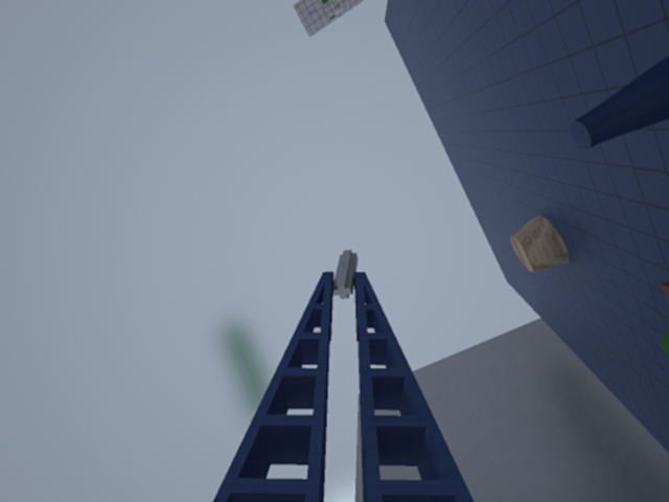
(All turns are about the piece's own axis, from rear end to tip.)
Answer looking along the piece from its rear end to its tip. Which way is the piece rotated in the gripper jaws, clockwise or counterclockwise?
counterclockwise
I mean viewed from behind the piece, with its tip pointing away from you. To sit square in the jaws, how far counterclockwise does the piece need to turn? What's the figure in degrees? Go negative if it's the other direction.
-12.6
